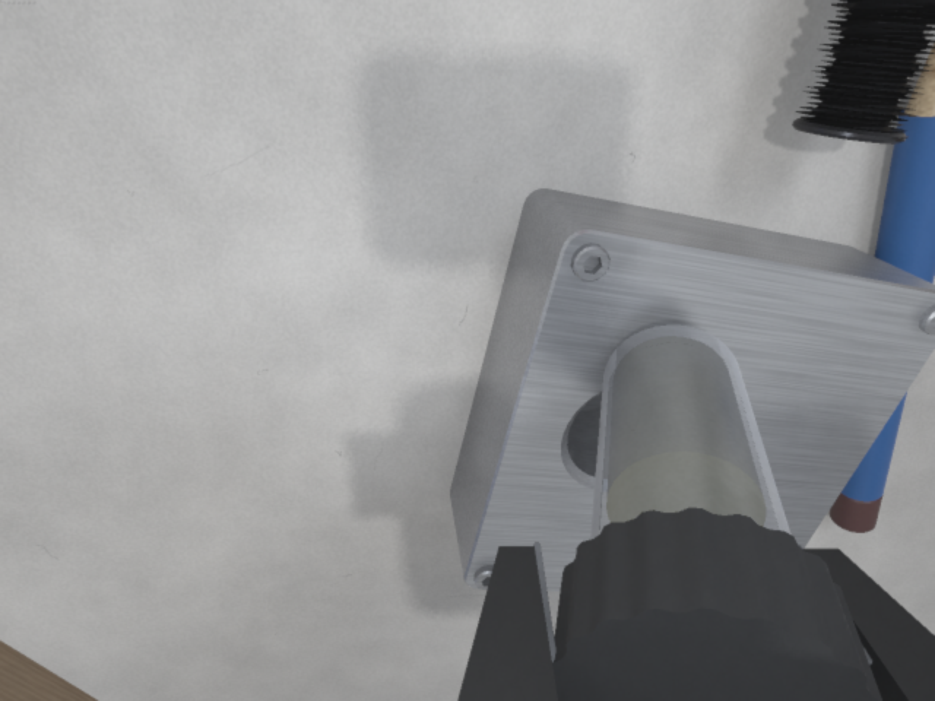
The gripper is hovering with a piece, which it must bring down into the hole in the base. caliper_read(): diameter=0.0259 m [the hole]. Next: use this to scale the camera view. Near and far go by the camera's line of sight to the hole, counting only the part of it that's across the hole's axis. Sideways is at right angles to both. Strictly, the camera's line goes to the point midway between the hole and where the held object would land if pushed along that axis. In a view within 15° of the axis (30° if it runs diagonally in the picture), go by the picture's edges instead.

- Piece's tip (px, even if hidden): (669, 380)
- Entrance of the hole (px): (628, 439)
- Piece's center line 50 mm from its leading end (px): (691, 587)
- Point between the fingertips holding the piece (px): (660, 566)
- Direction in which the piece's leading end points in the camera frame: [0.24, -0.48, 0.85]
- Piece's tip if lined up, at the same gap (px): (636, 451)
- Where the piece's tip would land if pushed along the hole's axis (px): (660, 369)
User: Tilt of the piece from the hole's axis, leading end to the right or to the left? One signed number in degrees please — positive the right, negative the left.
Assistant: 18
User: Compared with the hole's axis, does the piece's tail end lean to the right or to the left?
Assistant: Left
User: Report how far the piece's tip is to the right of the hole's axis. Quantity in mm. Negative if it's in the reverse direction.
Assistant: 13.7
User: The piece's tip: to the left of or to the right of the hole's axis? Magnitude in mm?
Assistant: Right, 13.7 mm
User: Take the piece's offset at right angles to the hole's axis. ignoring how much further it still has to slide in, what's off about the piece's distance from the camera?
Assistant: it's too close
